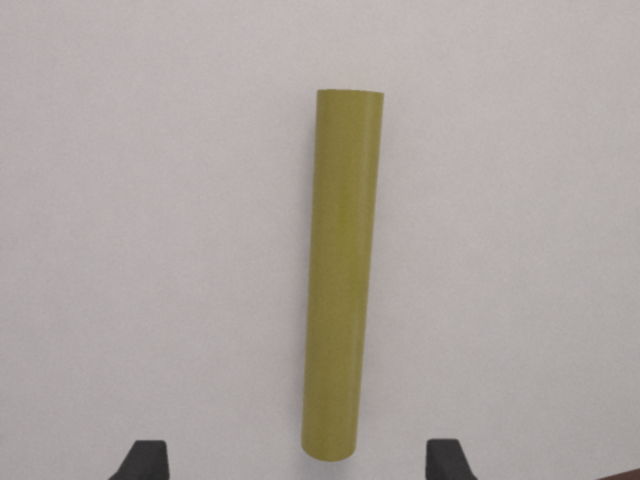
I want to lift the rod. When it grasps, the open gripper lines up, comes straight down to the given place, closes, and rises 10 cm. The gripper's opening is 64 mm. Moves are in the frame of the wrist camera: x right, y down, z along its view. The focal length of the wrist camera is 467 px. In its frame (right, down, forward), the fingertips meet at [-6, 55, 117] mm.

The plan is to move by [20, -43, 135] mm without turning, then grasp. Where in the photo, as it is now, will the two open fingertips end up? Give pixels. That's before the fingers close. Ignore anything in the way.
[286, 262] and [405, 261]

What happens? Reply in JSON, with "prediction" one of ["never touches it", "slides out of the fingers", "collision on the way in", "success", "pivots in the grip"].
{"prediction": "success"}
